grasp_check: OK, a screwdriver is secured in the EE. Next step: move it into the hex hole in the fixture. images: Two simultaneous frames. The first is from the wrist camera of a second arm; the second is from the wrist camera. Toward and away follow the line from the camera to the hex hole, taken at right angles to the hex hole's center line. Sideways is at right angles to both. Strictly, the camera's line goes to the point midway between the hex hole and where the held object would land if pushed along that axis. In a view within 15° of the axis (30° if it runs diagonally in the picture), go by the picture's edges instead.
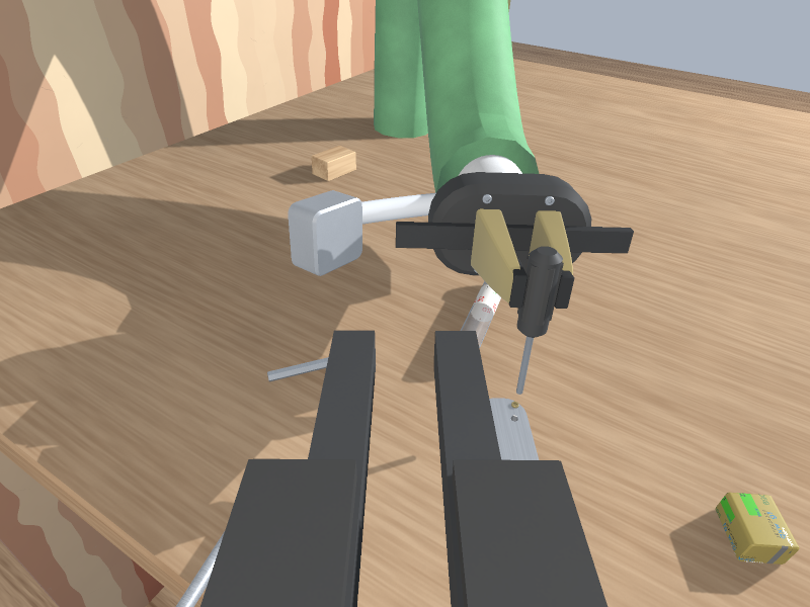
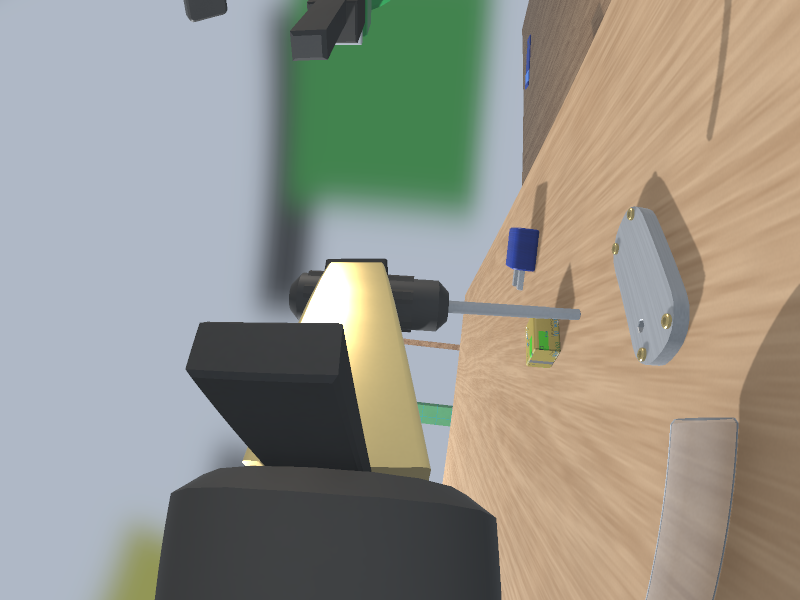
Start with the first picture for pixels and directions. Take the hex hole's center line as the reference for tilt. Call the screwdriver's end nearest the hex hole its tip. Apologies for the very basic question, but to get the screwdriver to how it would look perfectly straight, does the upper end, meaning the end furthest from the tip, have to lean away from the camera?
No
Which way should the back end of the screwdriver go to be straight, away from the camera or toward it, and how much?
Toward the camera, 4 degrees.
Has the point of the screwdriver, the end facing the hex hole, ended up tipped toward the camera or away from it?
Toward the camera
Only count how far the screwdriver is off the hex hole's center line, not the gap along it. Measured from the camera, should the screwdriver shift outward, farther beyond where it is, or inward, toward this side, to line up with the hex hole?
Outward
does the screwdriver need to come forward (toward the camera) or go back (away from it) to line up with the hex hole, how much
back, 1.1 mm
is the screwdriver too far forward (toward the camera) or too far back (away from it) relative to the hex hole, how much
too far forward, 1.1 mm
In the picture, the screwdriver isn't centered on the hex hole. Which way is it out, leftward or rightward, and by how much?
Leftward, 1.0 mm
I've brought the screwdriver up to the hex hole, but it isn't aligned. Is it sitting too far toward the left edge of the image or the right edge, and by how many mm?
The left edge, 1.0 mm
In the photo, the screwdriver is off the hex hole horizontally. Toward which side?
The left side
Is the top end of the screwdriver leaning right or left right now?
Left
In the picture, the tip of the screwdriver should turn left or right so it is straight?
left
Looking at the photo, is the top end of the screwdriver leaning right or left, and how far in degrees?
Left, 3°
